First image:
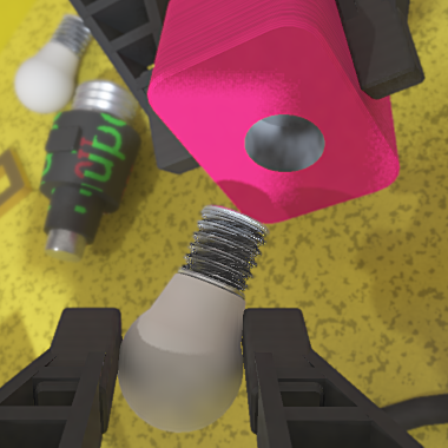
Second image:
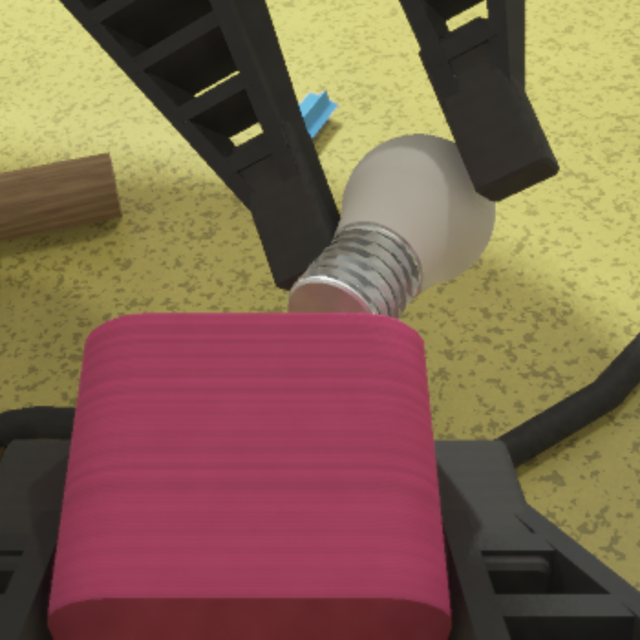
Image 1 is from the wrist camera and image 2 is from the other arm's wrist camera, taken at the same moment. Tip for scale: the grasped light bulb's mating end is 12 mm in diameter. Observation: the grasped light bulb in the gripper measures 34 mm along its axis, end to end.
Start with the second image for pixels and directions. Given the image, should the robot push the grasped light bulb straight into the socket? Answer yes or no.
No. Swing the grasped light bulb's tail end 29 degrees left and 15 degrees toward the camera, pivoting on its leading end. Move the grasped light bulb 8 mm left. Then guide it straight in.
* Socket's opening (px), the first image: [284, 144]
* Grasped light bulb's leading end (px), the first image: [237, 218]
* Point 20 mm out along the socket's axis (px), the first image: [281, 236]
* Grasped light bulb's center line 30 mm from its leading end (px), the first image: [167, 399]
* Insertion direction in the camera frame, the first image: [0.11, -0.71, 0.70]
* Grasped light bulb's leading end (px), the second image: [330, 322]
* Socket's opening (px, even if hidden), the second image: [253, 430]
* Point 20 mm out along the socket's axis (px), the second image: [256, 273]
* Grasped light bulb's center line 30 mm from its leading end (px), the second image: [434, 189]
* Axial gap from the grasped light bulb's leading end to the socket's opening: 13 mm
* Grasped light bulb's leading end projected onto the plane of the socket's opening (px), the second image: [334, 430]
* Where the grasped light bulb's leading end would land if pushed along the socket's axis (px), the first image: [242, 161]
